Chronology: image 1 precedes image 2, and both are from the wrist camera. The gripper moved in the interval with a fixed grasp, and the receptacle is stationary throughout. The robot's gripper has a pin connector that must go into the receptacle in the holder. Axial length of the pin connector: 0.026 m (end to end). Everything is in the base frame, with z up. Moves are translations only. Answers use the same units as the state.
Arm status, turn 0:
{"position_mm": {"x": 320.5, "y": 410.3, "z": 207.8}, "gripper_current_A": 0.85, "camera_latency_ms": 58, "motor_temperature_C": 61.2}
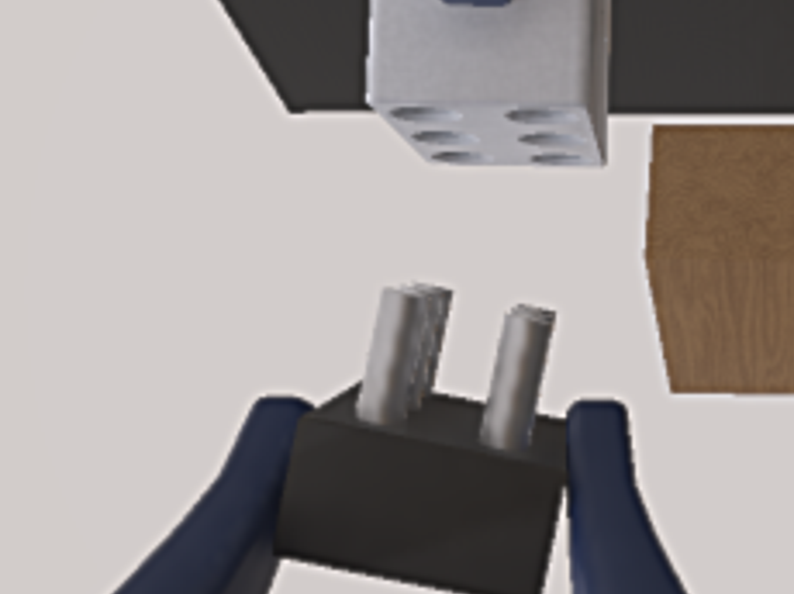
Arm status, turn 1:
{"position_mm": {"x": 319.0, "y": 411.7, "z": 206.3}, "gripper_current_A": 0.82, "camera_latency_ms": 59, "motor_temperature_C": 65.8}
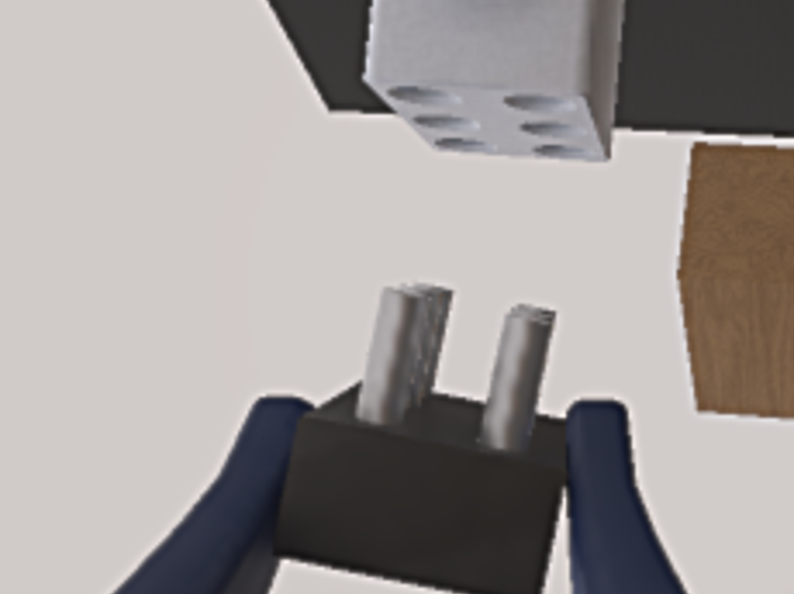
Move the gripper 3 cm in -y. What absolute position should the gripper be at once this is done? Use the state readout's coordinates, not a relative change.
{"x": 319.0, "y": 381.7, "z": 206.3}
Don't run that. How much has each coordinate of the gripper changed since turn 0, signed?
{"x": -1.5, "y": 1.4, "z": -1.5}
